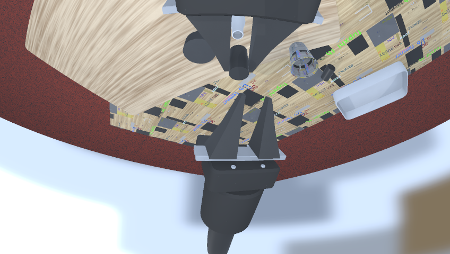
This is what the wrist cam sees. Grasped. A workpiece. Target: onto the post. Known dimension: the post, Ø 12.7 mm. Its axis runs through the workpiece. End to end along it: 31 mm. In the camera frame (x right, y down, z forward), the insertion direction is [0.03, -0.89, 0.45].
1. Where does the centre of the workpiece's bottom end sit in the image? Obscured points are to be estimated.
[238, 51]
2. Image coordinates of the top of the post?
[237, 35]
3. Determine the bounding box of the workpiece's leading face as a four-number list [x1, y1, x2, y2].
[229, 44, 247, 58]
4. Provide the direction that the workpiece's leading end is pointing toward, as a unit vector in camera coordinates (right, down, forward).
[0.03, -0.89, 0.45]
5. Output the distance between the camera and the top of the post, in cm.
20.3 cm
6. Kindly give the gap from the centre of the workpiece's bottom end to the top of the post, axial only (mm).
29 mm
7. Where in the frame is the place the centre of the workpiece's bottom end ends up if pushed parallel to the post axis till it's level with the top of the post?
[237, 35]
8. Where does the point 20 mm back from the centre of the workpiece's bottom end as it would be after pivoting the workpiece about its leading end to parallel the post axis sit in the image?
[238, 65]
